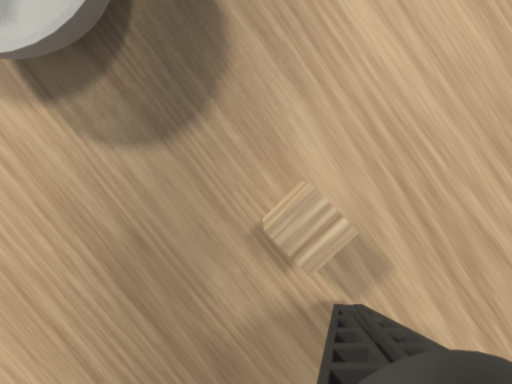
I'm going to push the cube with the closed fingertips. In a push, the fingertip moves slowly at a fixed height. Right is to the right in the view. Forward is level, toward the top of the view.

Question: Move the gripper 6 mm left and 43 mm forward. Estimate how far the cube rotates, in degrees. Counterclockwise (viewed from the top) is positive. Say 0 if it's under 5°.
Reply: 31

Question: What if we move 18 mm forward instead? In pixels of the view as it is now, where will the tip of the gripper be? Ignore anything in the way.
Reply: (348, 279)

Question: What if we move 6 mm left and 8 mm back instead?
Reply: (334, 332)

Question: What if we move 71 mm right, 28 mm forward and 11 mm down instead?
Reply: (487, 249)

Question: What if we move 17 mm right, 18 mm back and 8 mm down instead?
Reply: (375, 343)

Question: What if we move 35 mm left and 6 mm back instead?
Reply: (272, 329)
